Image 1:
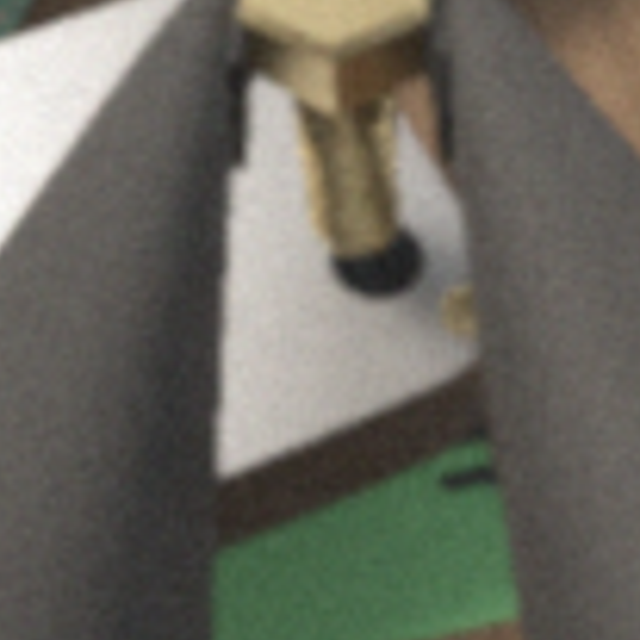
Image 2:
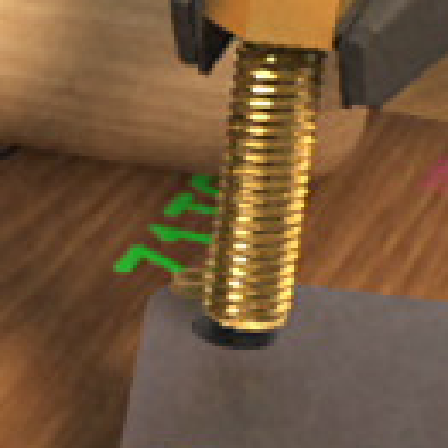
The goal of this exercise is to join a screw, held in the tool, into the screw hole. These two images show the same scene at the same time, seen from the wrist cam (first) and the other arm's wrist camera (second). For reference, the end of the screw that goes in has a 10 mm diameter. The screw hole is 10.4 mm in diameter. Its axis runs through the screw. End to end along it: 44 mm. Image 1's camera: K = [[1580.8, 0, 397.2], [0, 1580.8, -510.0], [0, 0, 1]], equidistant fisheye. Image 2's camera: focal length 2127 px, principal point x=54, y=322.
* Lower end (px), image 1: x=354, y=215
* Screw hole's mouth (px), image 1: x=377, y=258
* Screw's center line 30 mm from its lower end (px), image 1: x=341, y=62
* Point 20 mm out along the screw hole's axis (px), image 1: x=374, y=169
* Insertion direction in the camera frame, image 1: [0.00, 0.81, 0.58]
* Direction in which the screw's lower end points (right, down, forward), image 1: [0.02, 0.82, 0.58]
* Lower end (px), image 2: x=244, y=312
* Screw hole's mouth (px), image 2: x=235, y=330
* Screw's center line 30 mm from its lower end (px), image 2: x=279, y=65
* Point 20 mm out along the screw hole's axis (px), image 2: x=255, y=172
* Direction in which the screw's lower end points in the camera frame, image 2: [-0.09, 0.90, 0.43]
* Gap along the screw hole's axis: 4.2 mm
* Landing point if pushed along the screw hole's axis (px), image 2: x=240, y=345
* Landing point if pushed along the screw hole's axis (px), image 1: x=355, y=232
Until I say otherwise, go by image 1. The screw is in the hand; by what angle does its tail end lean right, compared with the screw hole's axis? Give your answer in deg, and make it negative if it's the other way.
-0.9
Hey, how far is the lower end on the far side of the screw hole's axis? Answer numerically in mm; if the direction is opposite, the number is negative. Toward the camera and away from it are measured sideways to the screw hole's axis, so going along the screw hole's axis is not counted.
3.3
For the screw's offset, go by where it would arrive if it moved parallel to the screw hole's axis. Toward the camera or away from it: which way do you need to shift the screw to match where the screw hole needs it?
Toward
